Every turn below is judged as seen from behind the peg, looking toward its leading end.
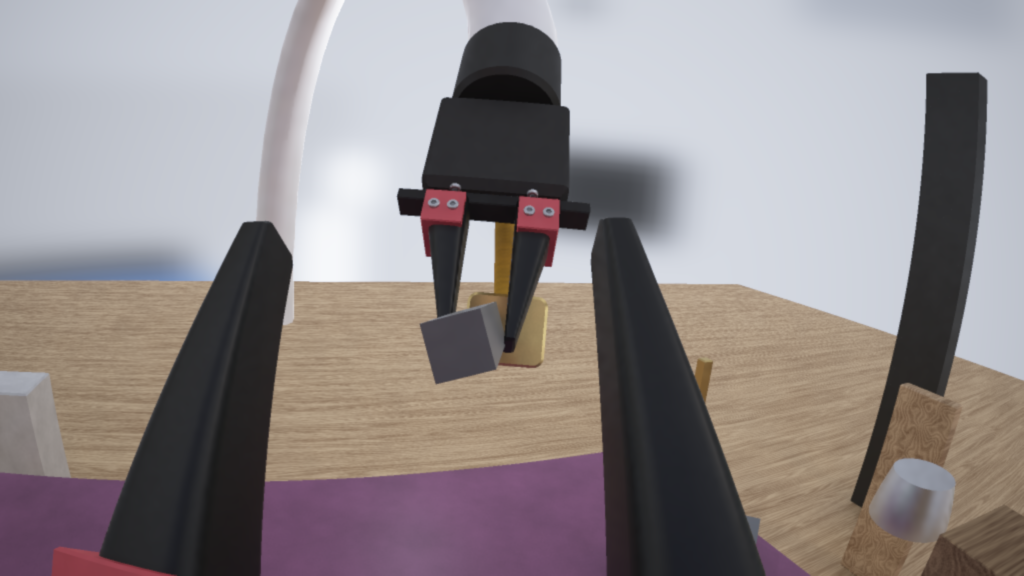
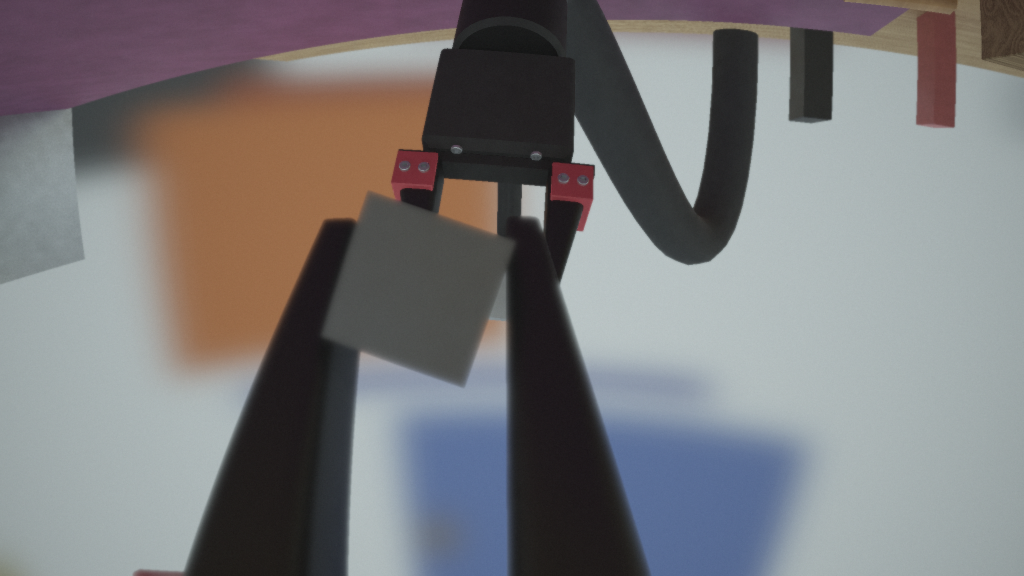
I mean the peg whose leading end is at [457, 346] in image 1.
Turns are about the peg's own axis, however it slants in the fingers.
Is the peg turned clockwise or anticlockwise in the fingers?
Clockwise
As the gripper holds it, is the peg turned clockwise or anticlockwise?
Clockwise
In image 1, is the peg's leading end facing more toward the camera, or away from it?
Toward
